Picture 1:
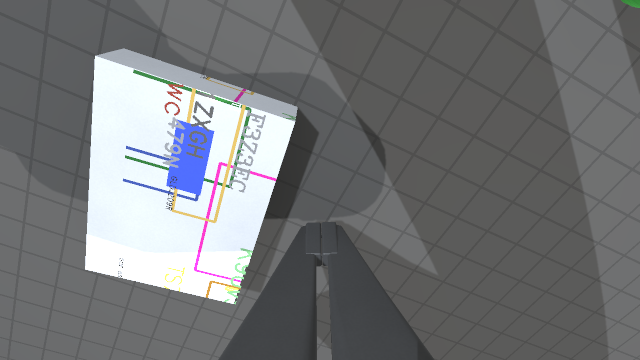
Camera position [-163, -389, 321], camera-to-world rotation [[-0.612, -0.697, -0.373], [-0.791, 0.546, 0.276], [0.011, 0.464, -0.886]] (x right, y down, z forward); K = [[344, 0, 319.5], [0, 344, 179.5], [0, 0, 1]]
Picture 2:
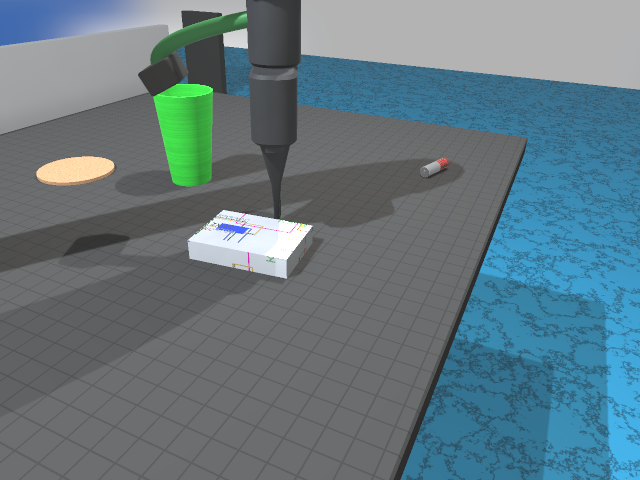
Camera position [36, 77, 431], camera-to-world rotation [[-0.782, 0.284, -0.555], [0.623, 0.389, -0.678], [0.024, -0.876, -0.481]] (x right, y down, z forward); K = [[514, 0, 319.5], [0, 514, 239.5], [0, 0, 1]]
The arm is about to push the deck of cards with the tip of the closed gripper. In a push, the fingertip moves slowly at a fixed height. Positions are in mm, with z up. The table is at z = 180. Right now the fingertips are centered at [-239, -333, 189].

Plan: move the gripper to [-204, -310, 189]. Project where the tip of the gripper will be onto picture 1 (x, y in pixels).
[233, 203]

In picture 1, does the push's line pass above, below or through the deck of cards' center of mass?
Through it

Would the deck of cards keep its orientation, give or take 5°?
Yes.
